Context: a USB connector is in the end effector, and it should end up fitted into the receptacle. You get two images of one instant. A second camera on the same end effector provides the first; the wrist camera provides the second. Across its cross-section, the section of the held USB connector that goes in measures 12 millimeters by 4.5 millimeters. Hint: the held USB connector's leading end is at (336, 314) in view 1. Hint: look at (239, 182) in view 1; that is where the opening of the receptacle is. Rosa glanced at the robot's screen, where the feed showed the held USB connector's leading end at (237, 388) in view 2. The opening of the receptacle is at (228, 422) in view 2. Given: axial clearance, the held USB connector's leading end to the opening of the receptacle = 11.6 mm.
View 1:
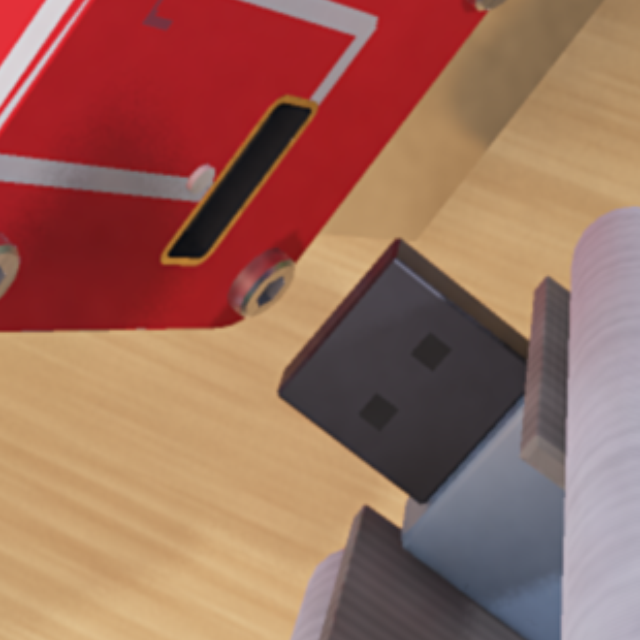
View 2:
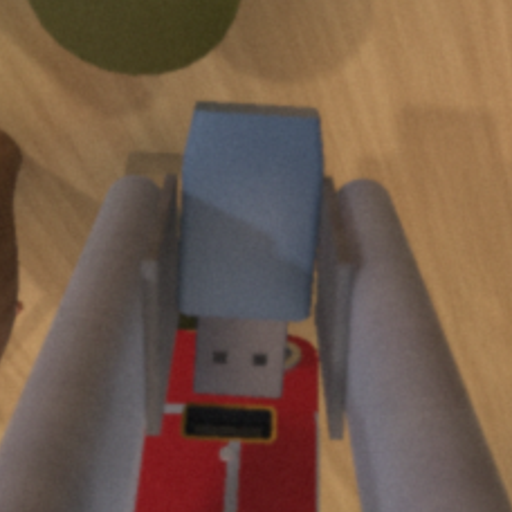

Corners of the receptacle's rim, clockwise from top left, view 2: (186, 405), (272, 409), (272, 440), (183, 435)
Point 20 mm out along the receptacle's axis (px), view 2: (228, 336)
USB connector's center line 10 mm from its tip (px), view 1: (459, 410)
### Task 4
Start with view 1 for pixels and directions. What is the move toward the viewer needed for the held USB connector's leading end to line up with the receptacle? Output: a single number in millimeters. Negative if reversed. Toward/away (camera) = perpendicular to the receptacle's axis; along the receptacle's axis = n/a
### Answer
-1.9
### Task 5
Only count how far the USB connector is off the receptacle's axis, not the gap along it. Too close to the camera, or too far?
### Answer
Too close.
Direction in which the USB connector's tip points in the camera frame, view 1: [-0.77, -0.60, -0.24]
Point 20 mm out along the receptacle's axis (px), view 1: (457, 386)
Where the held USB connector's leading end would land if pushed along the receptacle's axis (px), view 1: (210, 196)
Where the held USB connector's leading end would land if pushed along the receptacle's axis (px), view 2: (236, 436)
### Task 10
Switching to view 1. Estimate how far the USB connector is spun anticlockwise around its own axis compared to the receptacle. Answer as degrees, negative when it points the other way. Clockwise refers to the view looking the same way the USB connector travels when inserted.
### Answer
2
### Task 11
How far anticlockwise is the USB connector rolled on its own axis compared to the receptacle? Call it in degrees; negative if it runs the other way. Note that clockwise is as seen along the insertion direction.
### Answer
2
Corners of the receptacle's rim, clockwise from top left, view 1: (278, 100), (314, 108), (202, 258), (163, 256)
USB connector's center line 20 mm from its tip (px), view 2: (246, 251)
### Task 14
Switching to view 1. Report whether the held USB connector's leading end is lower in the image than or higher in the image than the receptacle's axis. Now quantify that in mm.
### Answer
1.9 mm lower
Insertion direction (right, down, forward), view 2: [0.01, 0.71, 0.71]
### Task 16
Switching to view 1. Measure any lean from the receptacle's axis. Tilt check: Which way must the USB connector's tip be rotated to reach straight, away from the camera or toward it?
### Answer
The tip must be rotated 26° away from the camera.
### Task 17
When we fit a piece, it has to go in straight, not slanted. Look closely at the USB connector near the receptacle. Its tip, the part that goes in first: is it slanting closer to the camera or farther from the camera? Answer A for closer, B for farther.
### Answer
A
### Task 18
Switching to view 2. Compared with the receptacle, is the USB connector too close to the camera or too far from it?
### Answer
Too close
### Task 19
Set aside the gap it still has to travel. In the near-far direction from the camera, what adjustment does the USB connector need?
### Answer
Move it farther from the camera.
